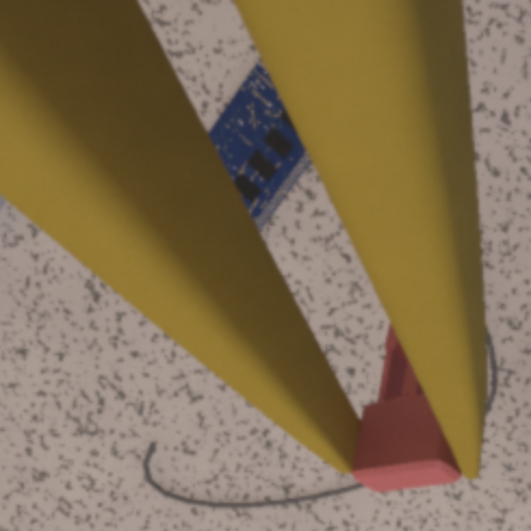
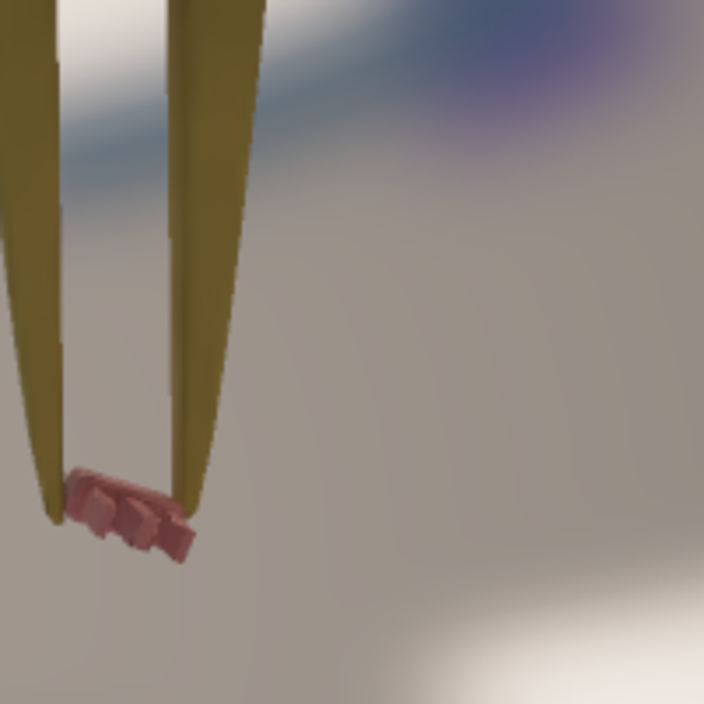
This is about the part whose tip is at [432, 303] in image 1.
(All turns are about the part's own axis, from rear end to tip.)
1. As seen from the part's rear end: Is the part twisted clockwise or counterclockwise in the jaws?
counterclockwise
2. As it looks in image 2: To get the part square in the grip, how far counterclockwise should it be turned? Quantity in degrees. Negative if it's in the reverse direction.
21
